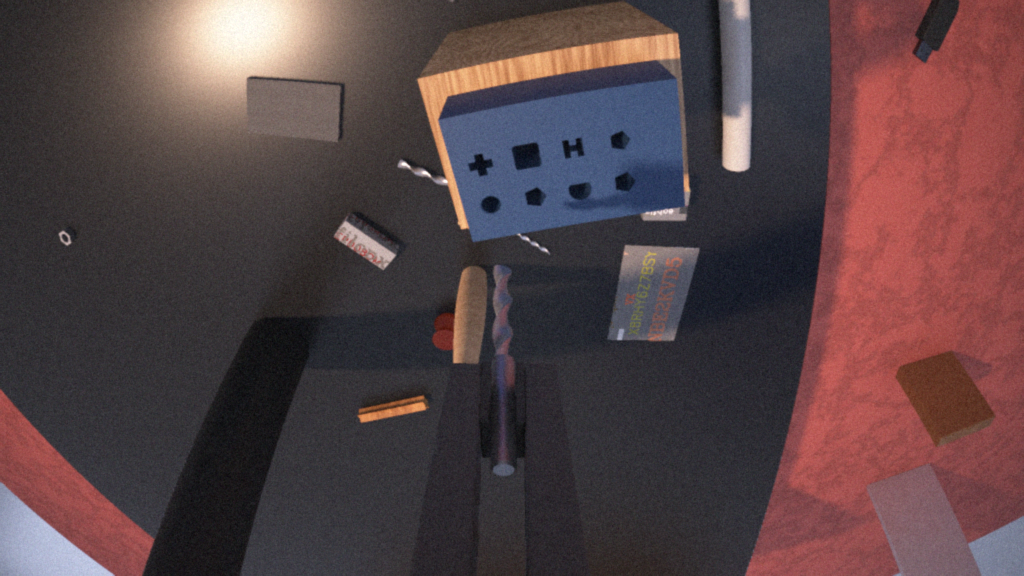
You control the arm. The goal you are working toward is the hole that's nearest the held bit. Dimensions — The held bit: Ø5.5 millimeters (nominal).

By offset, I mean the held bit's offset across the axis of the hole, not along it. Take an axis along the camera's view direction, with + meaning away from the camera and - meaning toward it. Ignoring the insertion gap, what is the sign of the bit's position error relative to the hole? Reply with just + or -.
+
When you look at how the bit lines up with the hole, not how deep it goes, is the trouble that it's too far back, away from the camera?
Yes
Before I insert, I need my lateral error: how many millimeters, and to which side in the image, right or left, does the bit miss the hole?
4.9 mm, right
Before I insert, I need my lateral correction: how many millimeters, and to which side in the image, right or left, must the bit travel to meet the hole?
4.9 mm, left
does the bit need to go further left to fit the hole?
yes
